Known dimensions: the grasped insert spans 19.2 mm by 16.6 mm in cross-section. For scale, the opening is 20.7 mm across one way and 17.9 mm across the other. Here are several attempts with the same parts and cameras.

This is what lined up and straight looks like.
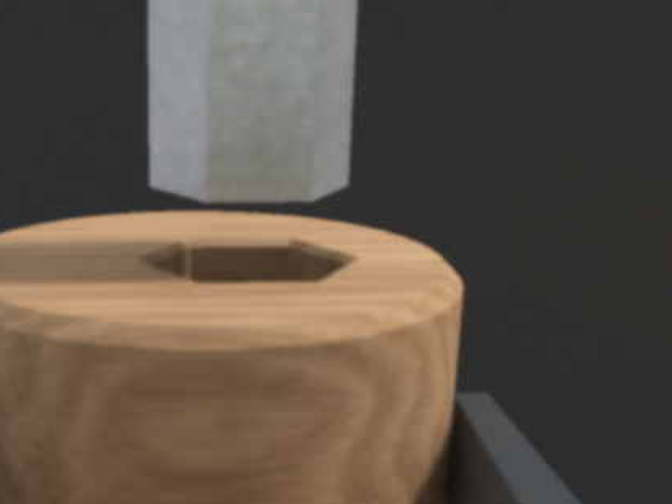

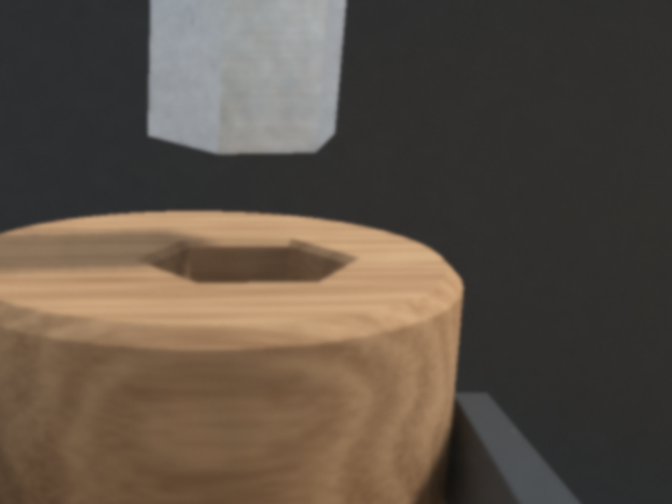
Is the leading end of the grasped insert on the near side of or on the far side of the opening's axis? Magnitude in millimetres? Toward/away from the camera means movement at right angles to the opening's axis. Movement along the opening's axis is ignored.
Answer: 5 mm to the far side

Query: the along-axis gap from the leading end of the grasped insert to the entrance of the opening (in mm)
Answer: 11

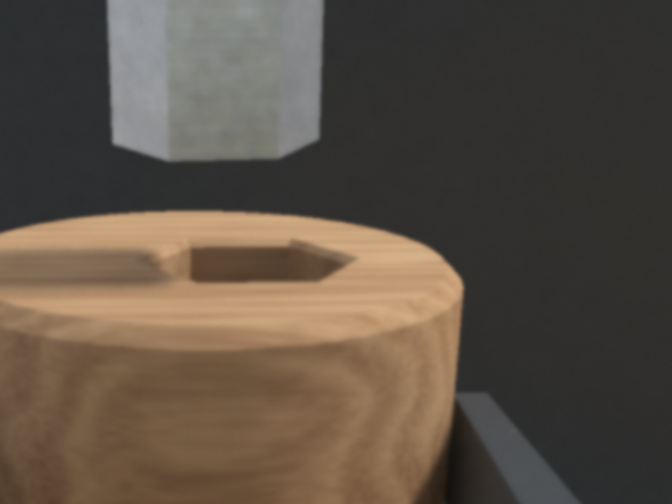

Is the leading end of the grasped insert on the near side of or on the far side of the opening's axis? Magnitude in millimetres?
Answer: 3 mm to the near side

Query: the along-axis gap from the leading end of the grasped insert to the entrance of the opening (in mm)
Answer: 12

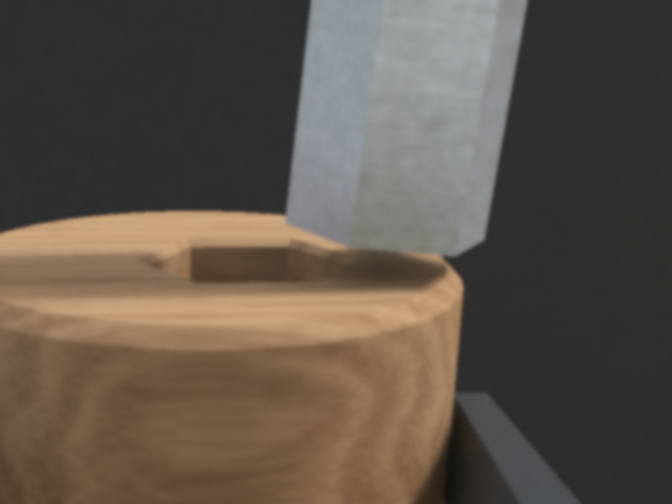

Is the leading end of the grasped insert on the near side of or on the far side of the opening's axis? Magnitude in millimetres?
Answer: 2 mm to the near side

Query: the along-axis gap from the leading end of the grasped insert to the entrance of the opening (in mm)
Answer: 4

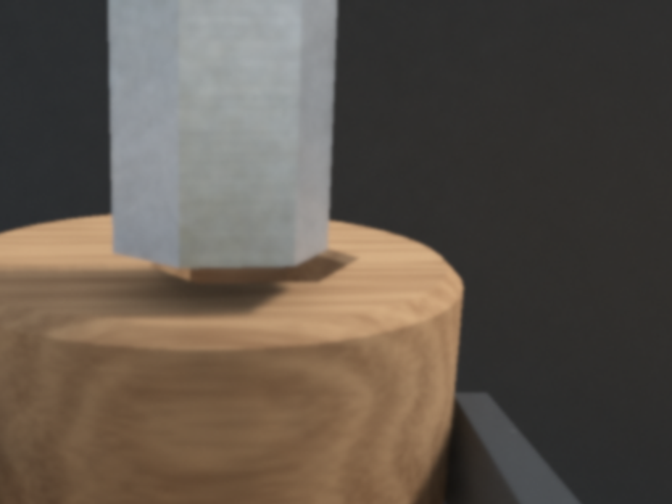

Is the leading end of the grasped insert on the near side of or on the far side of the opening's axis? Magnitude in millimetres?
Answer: 13 mm to the near side

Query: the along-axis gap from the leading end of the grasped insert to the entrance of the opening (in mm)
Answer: 4

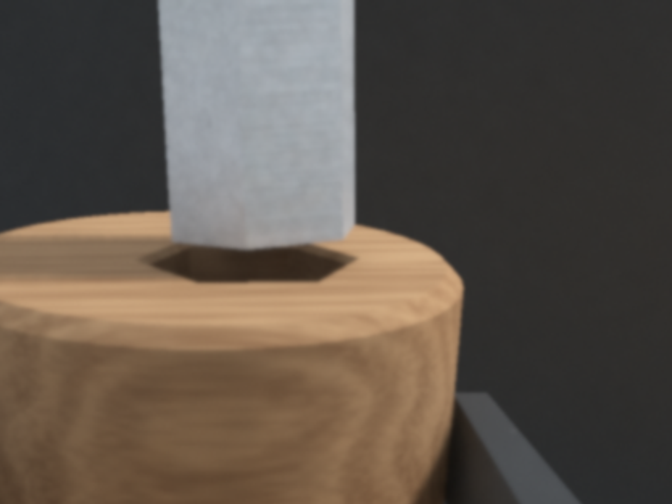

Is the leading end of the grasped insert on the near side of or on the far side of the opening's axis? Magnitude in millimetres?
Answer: 1 mm to the far side

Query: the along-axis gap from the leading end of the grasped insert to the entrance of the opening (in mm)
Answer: 2

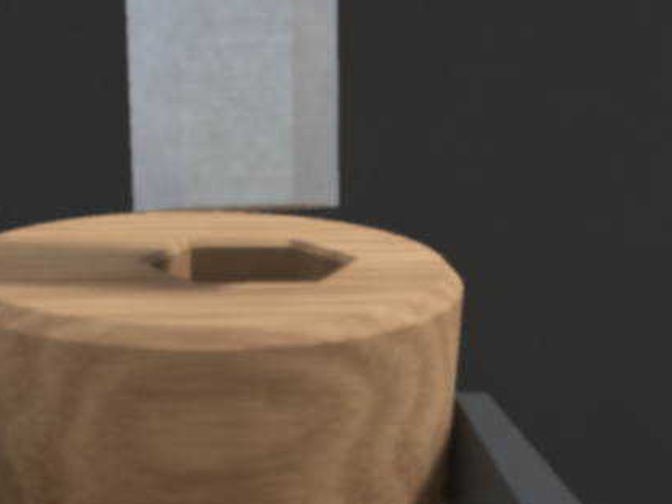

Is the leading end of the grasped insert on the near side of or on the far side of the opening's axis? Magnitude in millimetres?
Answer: 4 mm to the near side

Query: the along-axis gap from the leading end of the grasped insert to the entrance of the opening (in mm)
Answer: 6

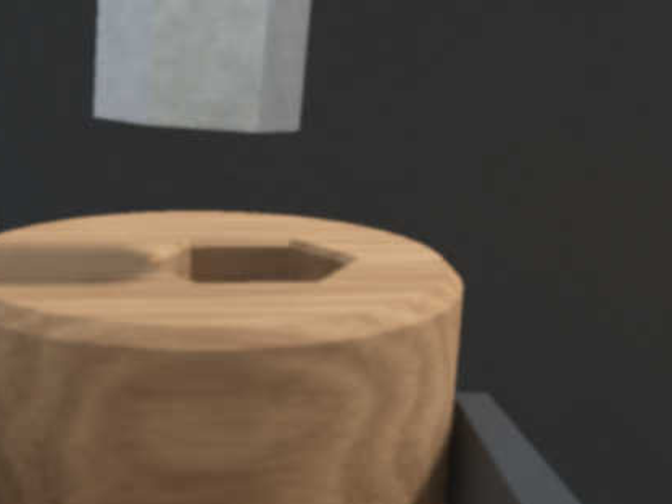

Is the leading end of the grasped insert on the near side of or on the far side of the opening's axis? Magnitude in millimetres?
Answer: 2 mm to the near side

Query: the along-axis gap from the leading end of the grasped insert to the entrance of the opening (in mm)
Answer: 13
